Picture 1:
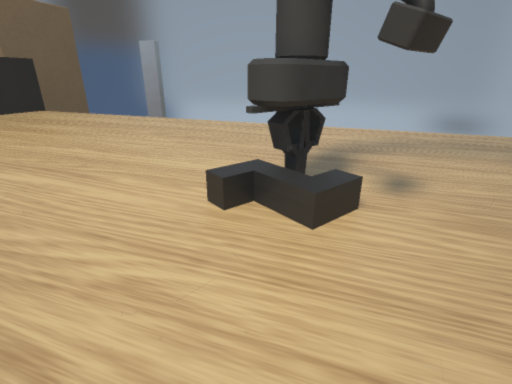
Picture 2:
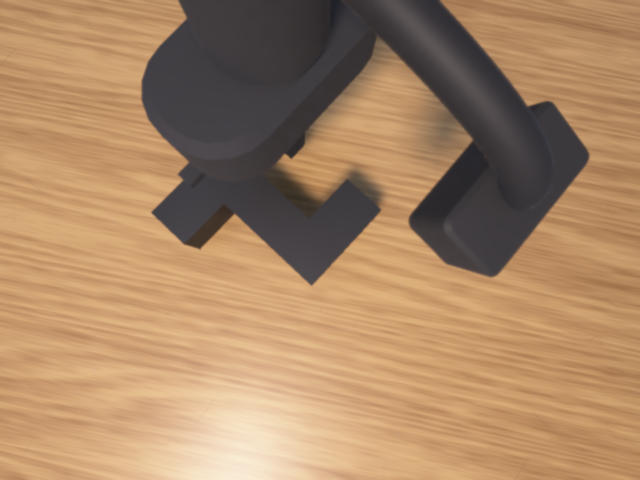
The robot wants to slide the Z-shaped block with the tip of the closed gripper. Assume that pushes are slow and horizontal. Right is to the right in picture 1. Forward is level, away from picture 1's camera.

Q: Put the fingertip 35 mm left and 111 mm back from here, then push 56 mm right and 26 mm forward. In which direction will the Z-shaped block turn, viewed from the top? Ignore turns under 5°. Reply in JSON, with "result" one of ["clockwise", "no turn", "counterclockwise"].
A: {"result": "counterclockwise"}
